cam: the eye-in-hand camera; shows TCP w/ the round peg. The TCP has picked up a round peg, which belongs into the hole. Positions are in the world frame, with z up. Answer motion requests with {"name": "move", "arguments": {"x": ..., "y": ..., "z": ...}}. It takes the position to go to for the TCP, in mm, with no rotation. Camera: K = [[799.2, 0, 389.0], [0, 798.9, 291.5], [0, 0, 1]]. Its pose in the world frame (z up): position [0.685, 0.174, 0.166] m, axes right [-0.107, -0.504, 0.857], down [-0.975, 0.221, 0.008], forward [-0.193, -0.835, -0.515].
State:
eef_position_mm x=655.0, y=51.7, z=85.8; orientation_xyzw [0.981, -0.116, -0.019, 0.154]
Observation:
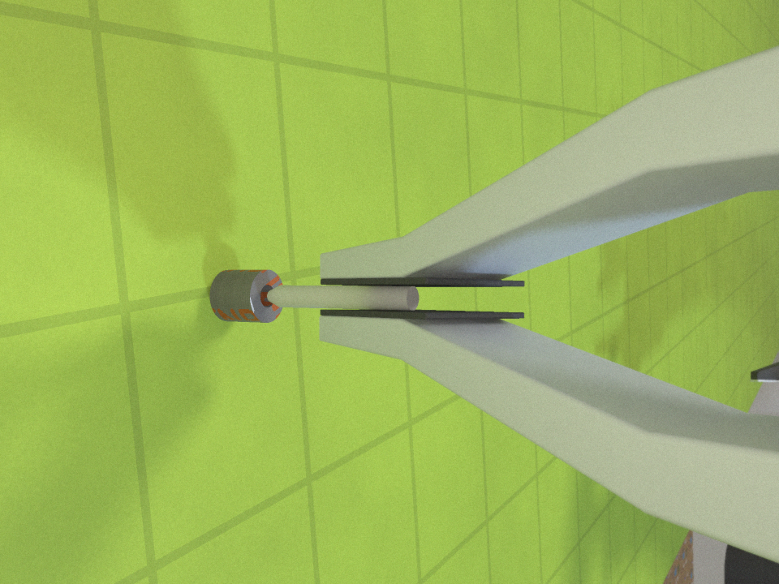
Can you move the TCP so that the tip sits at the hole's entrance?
{"name": "move", "arguments": {"x": 654.8, "y": 51.1, "z": 84.5}}
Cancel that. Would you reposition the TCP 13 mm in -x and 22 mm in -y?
{"name": "move", "arguments": {"x": 642.0, "y": 29.7, "z": 85.8}}
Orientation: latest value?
[0.981, -0.116, -0.019, 0.154]
